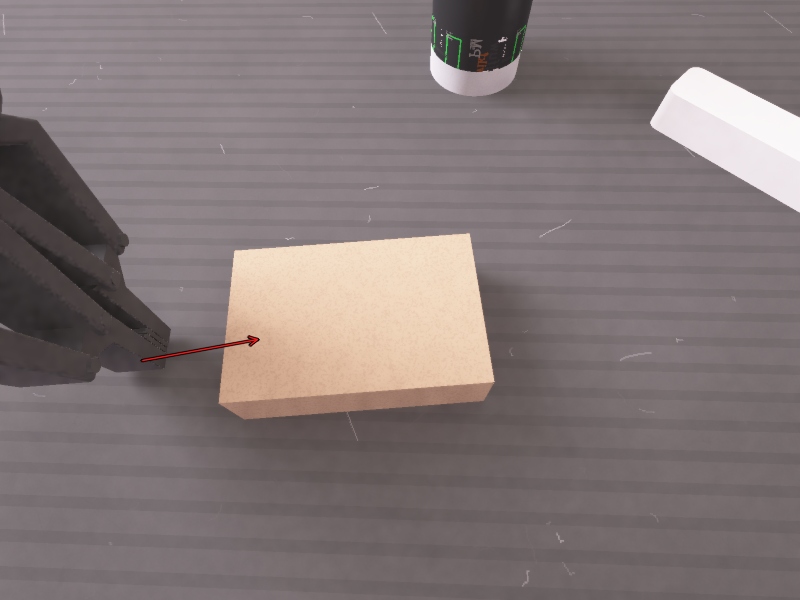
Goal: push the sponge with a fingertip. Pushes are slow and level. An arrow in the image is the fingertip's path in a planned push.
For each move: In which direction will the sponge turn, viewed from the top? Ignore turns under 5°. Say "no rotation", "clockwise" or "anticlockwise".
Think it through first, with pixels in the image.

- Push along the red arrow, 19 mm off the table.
Center of mass: (358, 325)
Path: (142, 360) to (257, 339)
Looking along the push, its line passes 1 mm right of the center of mass.
That leaves almost no lever to turn it.
Answer: no rotation
